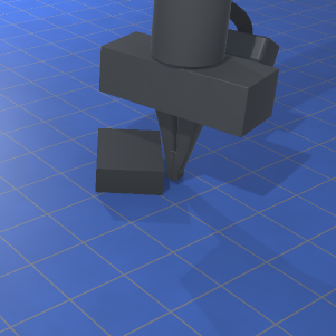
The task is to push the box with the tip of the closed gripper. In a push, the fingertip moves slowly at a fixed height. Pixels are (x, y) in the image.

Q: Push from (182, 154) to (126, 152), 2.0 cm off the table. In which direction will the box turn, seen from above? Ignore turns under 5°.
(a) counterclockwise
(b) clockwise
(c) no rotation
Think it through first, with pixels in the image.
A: In the image, it goes mostly left.
The center of mass is at (128, 160). Projected to the push's height, it's at (129, 152).
The push's line passes through the center of mass.
Pushing left, through the center of mass, slides it with almost no turn.
Answer: c
